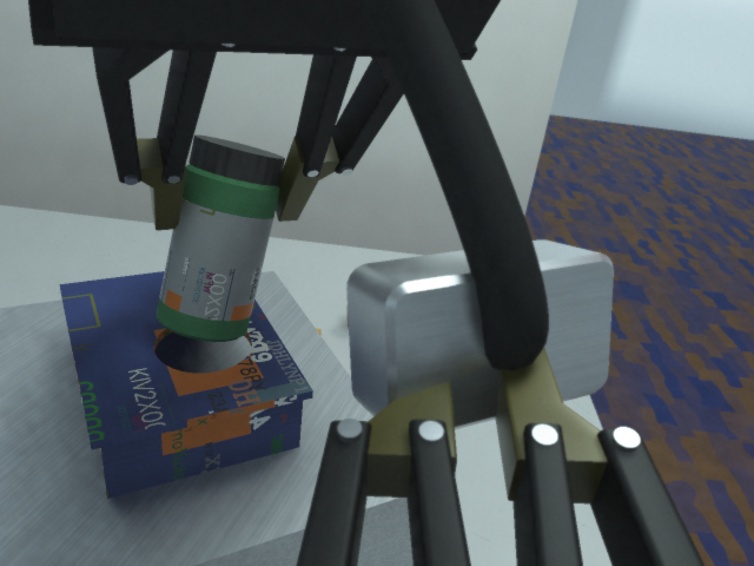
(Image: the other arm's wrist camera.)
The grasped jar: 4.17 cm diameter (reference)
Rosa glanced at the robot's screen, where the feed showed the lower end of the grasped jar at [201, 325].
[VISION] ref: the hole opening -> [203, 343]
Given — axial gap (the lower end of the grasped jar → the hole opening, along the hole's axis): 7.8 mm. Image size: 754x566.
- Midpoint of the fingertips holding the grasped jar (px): [227, 212]
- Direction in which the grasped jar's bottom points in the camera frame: [-0.26, 0.94, 0.22]
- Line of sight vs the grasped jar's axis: 70°
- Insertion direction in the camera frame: [-0.11, 0.86, 0.49]
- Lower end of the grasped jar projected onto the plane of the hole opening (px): [202, 339]
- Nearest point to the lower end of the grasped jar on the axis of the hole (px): [203, 329]
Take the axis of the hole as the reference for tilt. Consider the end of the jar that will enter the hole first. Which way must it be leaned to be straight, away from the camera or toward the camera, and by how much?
Away from the camera, 14°
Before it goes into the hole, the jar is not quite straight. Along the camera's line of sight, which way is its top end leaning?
Away from the camera
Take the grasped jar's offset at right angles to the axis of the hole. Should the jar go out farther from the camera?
No
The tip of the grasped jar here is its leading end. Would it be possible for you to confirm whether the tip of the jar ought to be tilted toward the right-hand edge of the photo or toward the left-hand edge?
It ought to be tilted toward the right-hand edge.
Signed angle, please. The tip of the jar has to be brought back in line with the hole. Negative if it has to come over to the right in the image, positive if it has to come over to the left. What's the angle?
-12°
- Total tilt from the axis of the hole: 18°
